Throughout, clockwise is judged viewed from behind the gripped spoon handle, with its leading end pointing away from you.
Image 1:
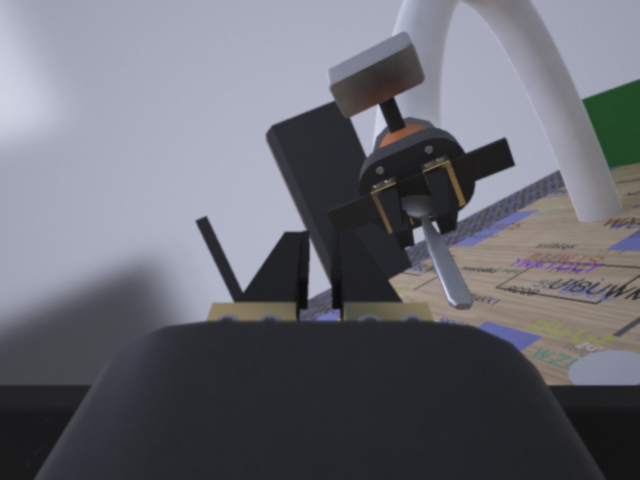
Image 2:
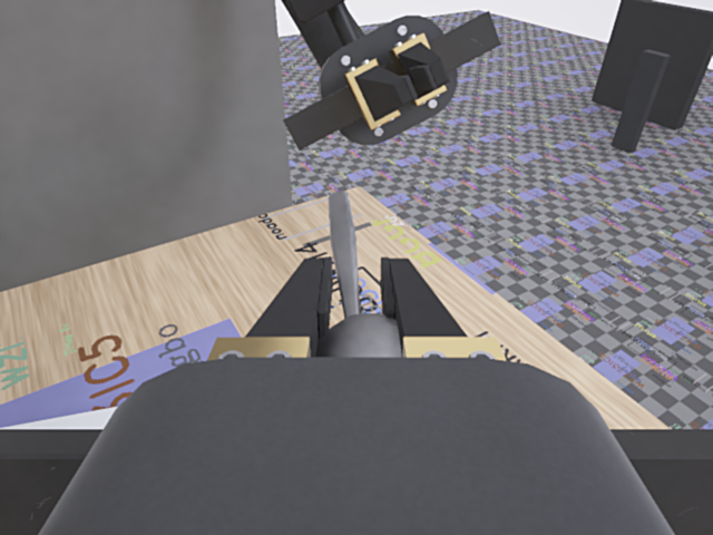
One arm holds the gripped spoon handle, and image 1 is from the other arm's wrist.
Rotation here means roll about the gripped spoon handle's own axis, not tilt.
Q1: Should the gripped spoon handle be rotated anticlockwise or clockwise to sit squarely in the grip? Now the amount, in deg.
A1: Clockwise, 19.5°
